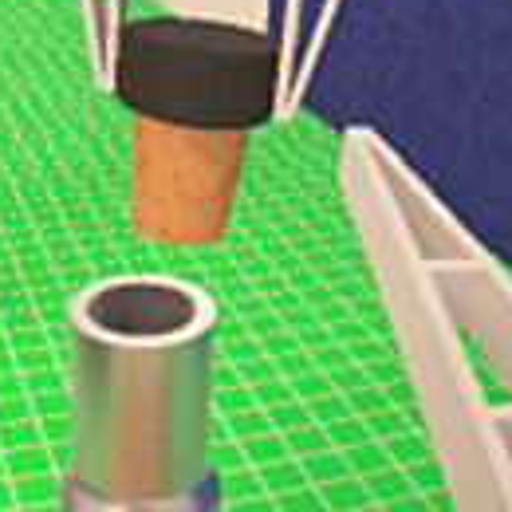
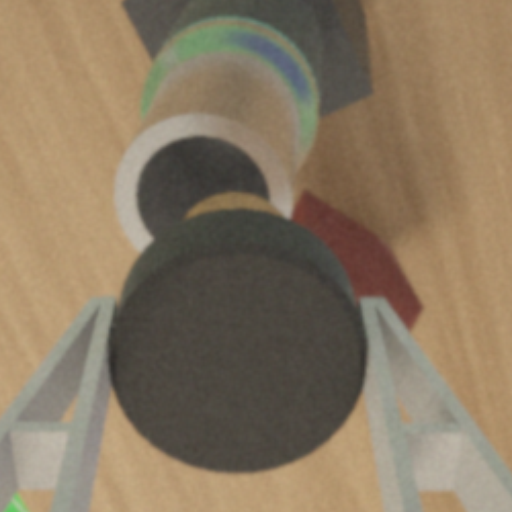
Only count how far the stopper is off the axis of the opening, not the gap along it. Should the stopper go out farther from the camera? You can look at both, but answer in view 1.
Yes
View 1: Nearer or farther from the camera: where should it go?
farther
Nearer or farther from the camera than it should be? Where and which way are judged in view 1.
nearer
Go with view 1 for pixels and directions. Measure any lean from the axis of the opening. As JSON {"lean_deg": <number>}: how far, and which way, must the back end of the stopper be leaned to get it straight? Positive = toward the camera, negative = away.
{"lean_deg": 3}
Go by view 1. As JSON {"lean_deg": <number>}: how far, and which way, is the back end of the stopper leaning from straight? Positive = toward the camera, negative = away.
{"lean_deg": -3}
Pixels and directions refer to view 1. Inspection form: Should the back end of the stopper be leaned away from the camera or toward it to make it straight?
The back end should be leaned 3° toward the camera.
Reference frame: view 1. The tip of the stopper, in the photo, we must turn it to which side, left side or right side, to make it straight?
right
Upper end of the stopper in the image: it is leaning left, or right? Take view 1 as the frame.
right
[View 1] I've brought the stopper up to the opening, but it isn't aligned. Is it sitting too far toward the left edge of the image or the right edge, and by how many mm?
The right edge, 6.7 mm
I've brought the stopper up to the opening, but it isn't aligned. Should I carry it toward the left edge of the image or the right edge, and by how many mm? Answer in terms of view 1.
The left edge, 6.7 mm
